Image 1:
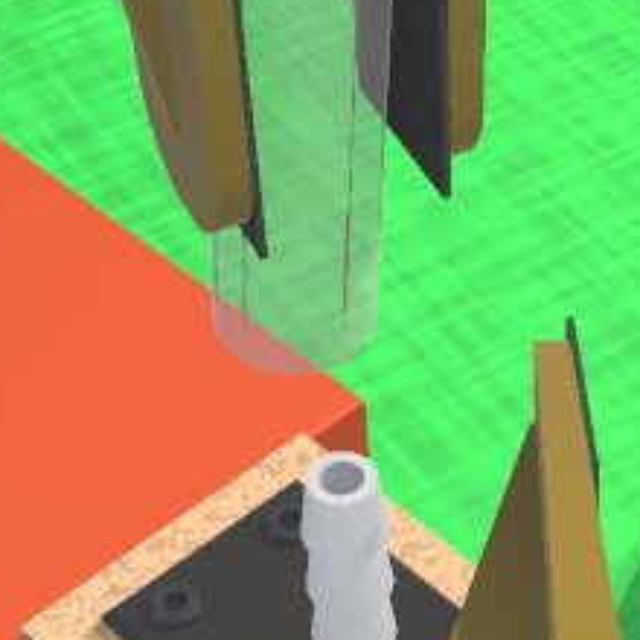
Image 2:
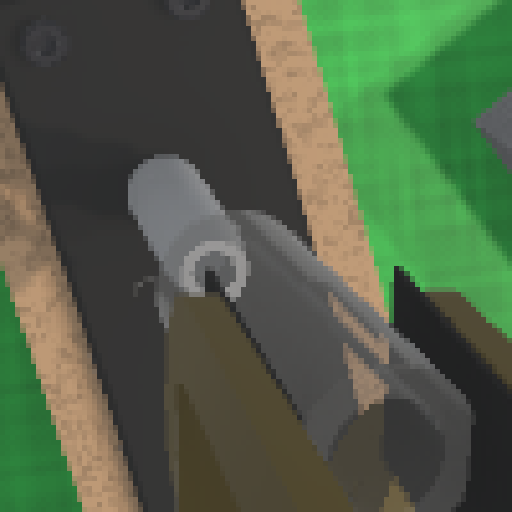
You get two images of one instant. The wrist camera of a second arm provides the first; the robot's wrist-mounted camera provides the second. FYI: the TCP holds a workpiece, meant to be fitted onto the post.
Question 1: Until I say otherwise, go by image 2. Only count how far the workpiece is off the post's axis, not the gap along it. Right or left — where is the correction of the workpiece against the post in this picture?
Right
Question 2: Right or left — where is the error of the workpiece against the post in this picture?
Left
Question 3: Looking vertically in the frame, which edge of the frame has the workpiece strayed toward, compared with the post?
The top edge
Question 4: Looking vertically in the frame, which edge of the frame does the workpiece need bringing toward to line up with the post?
The bottom edge
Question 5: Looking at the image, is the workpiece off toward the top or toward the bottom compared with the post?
It's off toward the top of the image.
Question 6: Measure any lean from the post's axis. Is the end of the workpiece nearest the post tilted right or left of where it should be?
left
